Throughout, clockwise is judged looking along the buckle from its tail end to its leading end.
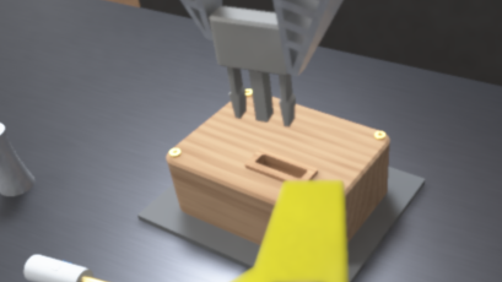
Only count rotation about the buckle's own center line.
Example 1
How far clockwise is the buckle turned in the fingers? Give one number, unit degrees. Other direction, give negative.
-12.3
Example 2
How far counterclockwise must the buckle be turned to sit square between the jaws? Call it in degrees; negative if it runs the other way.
-12.3
